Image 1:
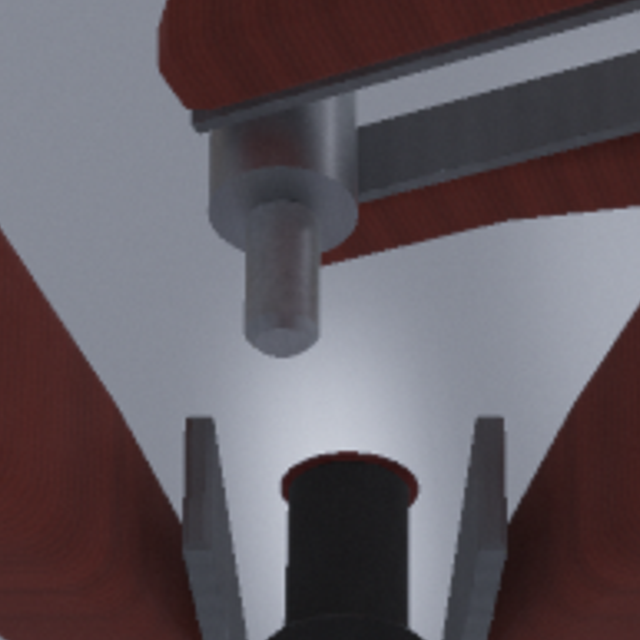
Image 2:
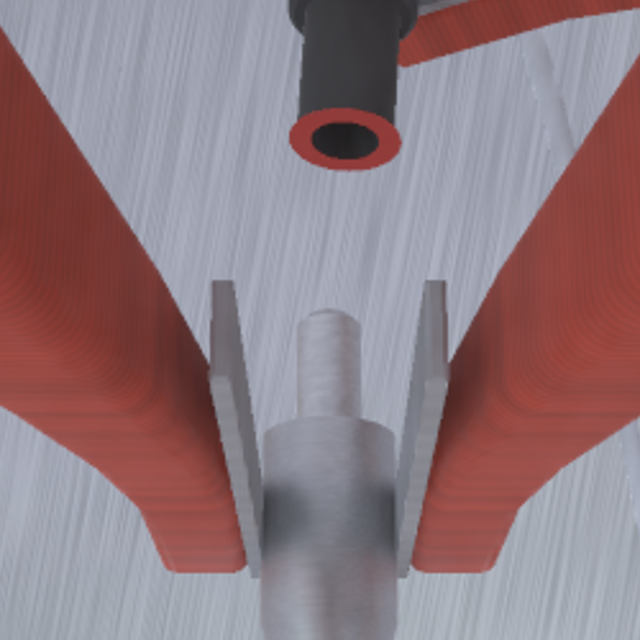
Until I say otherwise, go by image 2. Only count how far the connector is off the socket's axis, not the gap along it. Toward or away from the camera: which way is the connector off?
Away from the camera
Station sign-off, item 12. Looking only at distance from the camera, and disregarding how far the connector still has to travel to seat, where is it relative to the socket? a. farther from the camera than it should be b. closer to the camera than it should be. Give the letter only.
a
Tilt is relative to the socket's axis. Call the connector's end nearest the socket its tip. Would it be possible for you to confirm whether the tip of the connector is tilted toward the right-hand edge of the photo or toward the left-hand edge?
It is tilted toward the left-hand edge.
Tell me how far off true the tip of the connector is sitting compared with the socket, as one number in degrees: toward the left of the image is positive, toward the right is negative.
3°
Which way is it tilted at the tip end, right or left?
left
